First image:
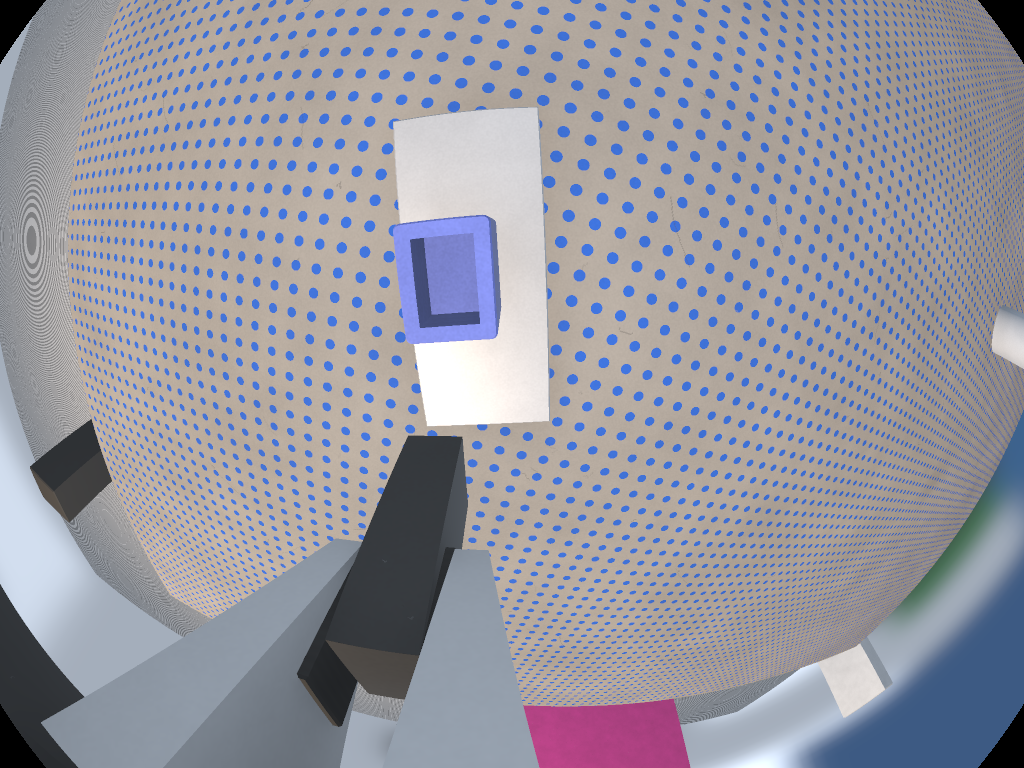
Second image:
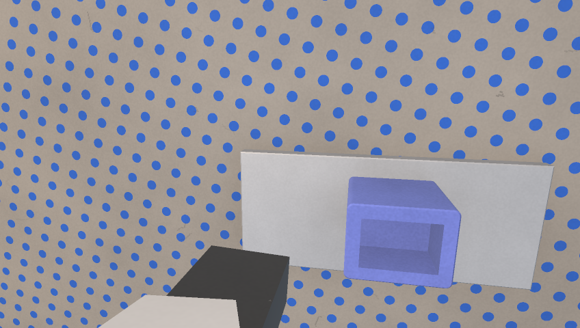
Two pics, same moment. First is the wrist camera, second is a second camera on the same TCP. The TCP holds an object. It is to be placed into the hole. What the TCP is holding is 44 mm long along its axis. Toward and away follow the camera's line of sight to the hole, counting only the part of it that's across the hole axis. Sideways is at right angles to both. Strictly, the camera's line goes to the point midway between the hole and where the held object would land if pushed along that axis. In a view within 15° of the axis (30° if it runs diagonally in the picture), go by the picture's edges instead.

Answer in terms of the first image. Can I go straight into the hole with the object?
No. Roll the object 3° counterclockwise, as seen from its back end. Shift the object 16.2 mm left and 30.7 mm closer to the camera. Then guide it straight in.
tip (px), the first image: (439, 471)
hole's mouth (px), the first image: (445, 281)
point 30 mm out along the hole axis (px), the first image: (411, 309)
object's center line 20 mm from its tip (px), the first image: (420, 543)
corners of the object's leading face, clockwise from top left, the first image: (408, 435), (462, 436), (468, 504), (419, 502)
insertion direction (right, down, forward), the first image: [0.00, -0.40, 0.92]
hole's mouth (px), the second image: (399, 246)
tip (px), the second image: (249, 273)
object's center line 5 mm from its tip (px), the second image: (241, 286)
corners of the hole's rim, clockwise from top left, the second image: (361, 218), (444, 224), (438, 275), (358, 267)
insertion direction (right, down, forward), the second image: [0.17, -0.22, 0.96]
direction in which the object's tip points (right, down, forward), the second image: [0.17, -0.22, 0.96]
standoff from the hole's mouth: 23.3 mm
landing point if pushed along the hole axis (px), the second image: (273, 230)
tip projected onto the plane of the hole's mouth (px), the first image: (454, 417)
